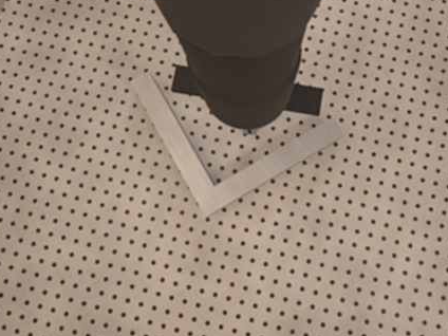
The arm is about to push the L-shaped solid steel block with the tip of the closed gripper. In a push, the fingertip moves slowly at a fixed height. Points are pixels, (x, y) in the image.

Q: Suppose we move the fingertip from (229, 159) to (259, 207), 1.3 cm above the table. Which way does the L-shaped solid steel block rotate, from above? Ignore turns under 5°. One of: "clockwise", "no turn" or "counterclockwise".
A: no turn

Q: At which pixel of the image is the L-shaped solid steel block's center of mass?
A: (225, 152)

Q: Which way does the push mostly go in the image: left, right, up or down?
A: down
